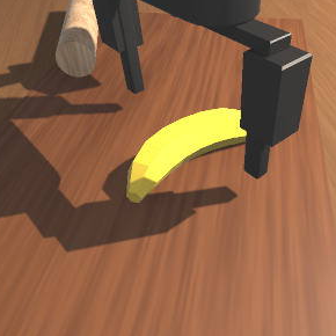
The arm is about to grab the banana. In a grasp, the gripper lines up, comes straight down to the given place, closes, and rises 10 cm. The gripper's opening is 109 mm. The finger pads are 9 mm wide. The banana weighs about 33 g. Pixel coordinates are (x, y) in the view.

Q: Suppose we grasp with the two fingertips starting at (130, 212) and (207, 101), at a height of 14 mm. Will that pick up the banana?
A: No.
